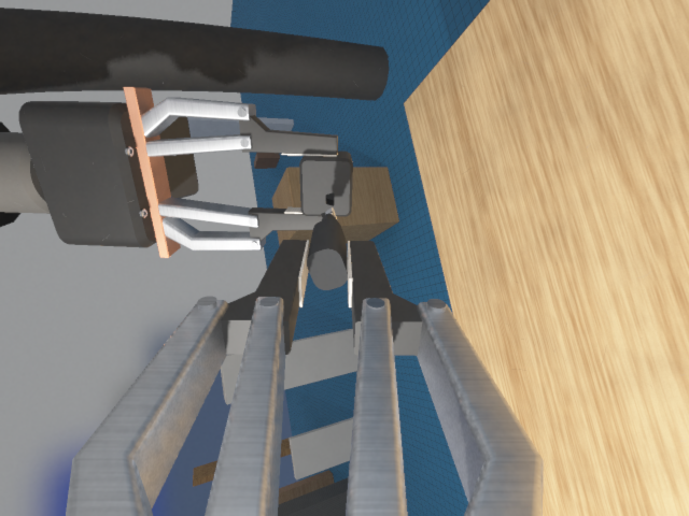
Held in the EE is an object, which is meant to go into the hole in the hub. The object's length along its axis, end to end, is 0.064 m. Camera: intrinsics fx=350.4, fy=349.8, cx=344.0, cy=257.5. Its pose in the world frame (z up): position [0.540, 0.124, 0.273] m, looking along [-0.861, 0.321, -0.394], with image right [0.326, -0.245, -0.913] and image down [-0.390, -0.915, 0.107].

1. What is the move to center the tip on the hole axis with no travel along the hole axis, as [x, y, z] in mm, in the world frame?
[2.5, 3.0, 1.1]
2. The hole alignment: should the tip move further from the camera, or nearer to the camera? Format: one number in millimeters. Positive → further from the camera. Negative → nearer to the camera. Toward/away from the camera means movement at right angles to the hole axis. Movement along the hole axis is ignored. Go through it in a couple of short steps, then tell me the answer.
Tip at [331, 214], hole at [329, 199]
Gap along the axis ≈ 14.4 mm
Pushed straight in, it lands at [331, 206]
Its miss has a component of 6.7 px further from the camera
Scale that way ≈ 1.76 px/mm
Offset = 6.7 / 1.76 = 3.8 mm
=> -3.8
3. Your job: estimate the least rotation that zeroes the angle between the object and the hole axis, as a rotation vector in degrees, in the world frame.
[0, 0, 0]
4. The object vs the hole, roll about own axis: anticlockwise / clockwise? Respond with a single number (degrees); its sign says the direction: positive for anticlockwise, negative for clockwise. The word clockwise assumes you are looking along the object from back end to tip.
20
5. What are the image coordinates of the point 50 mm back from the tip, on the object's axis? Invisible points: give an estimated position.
[328, 253]
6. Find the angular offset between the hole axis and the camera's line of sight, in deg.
15 degrees
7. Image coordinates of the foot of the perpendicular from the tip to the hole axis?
[329, 206]
